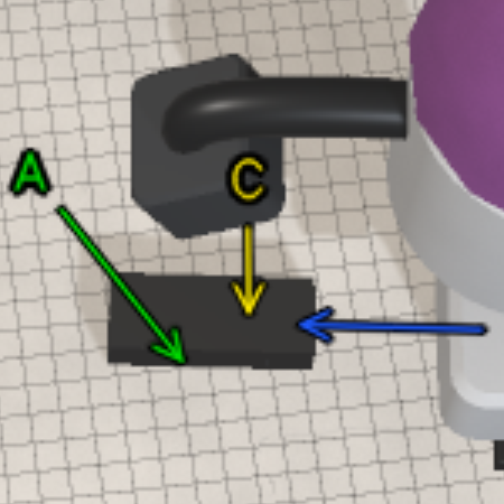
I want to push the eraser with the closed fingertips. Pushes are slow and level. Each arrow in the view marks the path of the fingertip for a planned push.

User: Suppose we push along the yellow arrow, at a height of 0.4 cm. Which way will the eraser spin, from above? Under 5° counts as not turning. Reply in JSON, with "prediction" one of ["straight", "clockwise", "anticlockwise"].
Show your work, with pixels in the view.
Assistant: The push goes from (248, 227) to (248, 311).
In the view, it goes mostly down.
The center of mass is at (210, 321).
The push's line passes right of the center of mass.
Pushing down, right of the center of mass, turns it clockwise.
Answer: {"prediction": "clockwise"}
